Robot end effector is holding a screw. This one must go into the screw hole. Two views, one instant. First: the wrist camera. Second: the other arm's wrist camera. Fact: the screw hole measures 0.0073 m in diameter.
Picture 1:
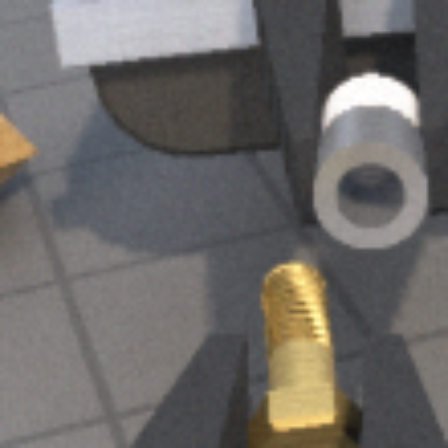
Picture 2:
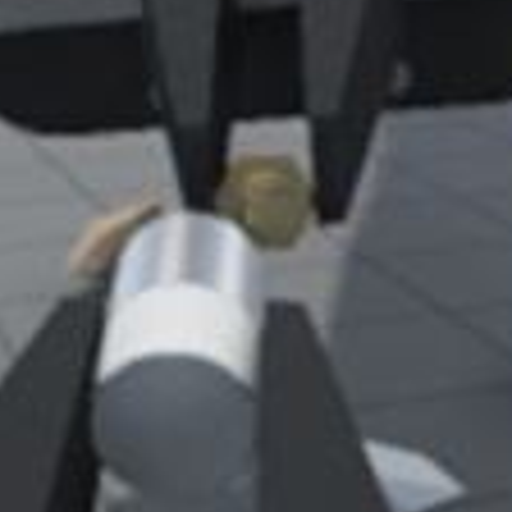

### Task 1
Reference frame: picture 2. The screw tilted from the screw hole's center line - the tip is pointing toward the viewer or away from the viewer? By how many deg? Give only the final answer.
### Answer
19° toward
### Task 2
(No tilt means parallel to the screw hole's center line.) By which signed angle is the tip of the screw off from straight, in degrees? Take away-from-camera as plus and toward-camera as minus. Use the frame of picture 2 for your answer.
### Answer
-19°
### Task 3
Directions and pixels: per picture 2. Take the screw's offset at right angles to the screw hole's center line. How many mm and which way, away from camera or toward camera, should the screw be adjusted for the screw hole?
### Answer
0.9 mm toward the camera.
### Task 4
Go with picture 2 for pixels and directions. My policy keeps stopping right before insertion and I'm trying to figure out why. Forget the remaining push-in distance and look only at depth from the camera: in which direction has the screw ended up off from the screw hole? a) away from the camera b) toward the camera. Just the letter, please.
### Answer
a
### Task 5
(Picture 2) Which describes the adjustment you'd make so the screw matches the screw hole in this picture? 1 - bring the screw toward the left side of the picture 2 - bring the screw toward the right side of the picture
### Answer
1
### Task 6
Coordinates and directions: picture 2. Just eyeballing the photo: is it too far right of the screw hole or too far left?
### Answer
It's too far right.
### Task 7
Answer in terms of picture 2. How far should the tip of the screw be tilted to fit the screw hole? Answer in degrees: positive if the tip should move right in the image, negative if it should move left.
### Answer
-3°
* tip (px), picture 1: (293, 284)
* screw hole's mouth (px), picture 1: (370, 196)
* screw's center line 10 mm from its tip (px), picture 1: (300, 361)
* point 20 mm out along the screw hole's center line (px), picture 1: (367, 274)
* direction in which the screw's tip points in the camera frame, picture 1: [-0.09, -0.73, 0.68]
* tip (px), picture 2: (279, 213)
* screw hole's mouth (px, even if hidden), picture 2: (191, 280)
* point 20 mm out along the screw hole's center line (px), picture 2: (202, 189)
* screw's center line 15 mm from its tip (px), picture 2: (267, 203)
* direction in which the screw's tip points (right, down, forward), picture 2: [0.07, 0.13, -0.99]
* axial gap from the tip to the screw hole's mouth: 17.9 mm
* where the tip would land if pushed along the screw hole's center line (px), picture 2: (278, 297)
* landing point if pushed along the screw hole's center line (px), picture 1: (303, 214)
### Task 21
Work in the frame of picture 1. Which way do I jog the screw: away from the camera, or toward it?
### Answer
toward
